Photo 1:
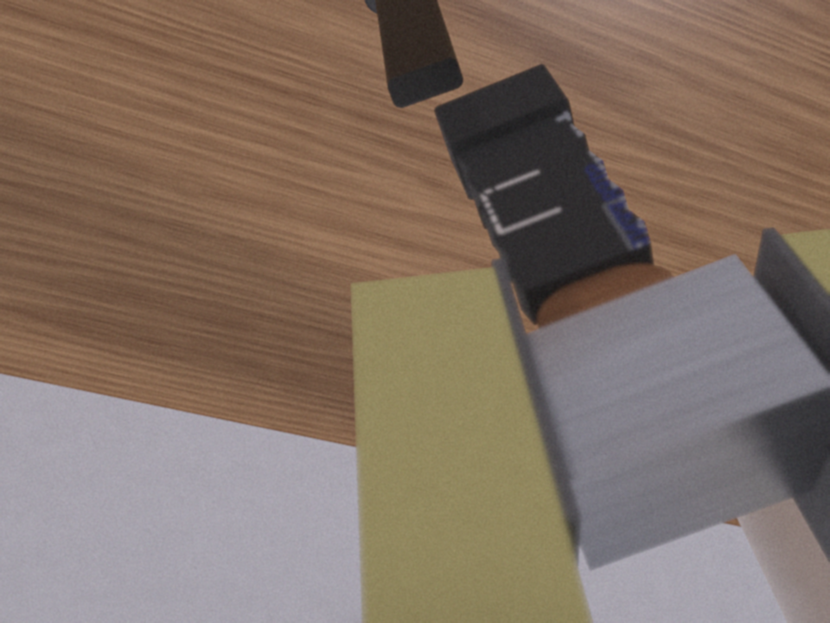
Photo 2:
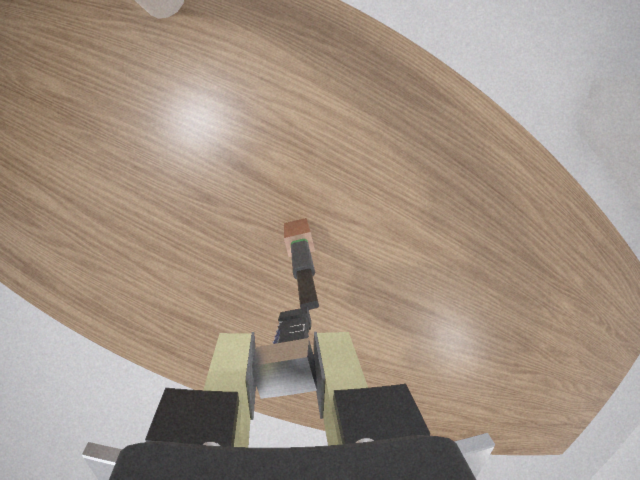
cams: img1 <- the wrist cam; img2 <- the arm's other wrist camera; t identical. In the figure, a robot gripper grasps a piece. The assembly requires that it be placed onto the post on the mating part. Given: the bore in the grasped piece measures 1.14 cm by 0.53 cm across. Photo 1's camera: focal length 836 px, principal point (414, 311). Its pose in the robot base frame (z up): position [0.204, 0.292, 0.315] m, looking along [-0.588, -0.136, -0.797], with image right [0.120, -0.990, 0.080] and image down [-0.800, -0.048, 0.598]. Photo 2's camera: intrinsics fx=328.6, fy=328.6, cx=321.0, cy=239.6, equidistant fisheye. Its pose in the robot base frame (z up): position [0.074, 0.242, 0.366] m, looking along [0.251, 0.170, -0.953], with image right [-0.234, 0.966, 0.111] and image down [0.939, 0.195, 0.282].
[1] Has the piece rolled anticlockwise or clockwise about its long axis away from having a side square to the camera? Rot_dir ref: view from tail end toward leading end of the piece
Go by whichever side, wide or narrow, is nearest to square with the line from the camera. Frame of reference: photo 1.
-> Clockwise
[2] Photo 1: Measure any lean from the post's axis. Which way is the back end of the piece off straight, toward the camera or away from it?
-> Away from the camera, by 9°.
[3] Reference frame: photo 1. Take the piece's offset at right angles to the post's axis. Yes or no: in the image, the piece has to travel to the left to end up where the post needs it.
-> Yes
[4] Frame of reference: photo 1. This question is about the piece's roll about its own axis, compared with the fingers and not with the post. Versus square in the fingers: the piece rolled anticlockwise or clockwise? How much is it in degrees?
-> 14 degrees anticlockwise
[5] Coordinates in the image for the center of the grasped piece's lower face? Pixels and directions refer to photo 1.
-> (496, 113)
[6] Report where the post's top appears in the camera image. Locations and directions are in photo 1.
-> (425, 83)
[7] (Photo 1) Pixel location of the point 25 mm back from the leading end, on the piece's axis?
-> (557, 224)
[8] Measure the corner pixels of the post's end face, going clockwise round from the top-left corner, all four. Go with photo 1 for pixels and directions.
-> (384, 80), (456, 55), (465, 85), (395, 110)
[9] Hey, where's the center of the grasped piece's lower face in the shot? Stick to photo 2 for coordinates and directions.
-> (295, 317)
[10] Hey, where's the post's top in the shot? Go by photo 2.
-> (309, 306)
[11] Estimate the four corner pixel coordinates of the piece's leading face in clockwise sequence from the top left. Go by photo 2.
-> (279, 311), (307, 306), (311, 322), (284, 327)
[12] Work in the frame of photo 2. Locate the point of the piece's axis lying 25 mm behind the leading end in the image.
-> (291, 337)
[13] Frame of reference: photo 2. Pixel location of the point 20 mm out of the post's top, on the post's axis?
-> (312, 323)
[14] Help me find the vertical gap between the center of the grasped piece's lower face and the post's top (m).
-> 0.0129
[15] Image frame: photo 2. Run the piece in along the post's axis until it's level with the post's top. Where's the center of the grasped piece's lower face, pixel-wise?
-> (295, 306)
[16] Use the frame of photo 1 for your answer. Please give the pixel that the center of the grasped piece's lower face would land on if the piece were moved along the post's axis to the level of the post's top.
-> (482, 77)
